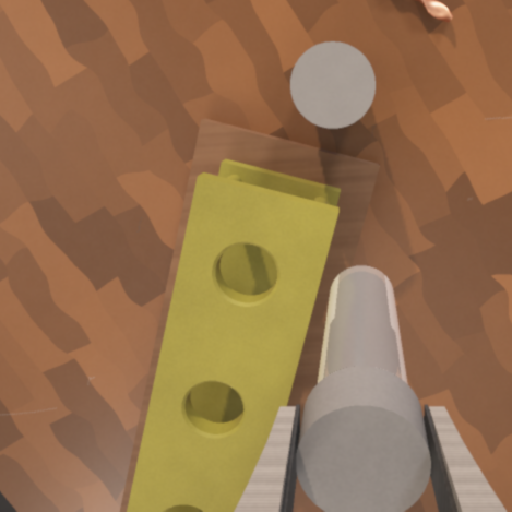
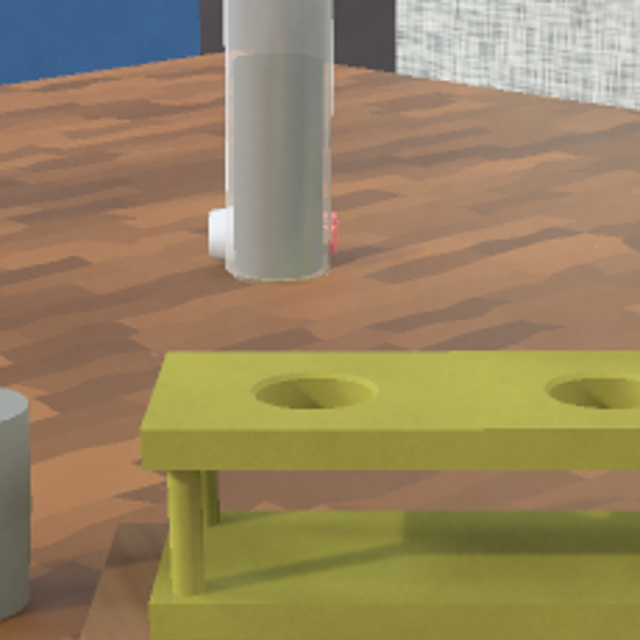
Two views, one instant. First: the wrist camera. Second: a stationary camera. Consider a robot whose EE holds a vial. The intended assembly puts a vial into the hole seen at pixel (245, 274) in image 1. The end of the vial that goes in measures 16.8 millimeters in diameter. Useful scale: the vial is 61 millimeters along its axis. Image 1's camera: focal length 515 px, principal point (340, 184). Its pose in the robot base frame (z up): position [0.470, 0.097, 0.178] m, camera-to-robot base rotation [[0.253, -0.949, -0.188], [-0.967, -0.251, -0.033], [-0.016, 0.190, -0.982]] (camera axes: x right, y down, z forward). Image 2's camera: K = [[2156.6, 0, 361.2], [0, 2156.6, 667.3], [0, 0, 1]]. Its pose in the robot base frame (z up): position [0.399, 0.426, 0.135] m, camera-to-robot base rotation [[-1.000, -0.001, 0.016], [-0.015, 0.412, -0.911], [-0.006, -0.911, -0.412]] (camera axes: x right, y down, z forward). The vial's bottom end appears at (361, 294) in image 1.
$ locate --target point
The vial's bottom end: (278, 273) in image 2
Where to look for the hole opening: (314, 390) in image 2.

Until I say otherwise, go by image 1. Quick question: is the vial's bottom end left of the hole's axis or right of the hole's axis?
Right
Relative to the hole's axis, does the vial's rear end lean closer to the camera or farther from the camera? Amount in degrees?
1.3° farther
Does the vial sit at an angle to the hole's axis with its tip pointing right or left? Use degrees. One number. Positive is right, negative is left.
+1.0
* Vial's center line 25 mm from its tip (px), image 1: (362, 342)
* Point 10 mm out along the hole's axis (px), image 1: (238, 288)
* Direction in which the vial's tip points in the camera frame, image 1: [0.04, -0.21, 0.98]
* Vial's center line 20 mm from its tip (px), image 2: (278, 149)
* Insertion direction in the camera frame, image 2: [0.01, 0.91, 0.41]
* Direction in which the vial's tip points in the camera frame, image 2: [-0.02, 0.90, 0.43]
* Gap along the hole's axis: 10 mm
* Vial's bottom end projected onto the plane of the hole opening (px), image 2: (279, 332)
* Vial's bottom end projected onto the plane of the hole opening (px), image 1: (360, 280)
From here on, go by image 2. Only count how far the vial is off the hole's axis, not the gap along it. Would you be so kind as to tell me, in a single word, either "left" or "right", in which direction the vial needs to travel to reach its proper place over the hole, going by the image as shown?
right
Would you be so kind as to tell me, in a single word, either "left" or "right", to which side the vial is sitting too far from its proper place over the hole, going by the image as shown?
left
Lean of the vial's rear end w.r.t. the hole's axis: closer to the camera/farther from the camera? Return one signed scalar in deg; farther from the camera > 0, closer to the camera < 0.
-1.0
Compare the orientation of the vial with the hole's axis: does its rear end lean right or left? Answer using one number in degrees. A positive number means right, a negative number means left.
+1.3
